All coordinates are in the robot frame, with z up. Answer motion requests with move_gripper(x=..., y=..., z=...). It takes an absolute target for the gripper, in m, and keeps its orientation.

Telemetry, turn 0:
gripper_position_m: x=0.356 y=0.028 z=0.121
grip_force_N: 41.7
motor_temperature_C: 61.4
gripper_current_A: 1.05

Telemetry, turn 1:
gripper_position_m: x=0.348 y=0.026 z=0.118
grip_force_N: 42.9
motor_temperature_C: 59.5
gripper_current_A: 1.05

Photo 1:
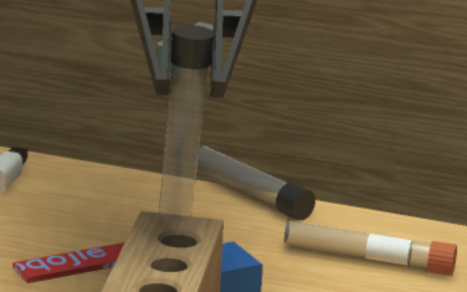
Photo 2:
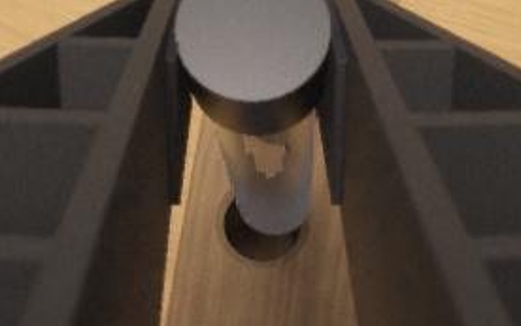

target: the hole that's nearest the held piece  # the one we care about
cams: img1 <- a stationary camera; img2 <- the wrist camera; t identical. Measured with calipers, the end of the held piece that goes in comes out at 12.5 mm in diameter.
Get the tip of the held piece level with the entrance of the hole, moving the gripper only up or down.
move_gripper(x=0.348, y=0.026, z=0.107)
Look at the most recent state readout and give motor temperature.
59.5 C
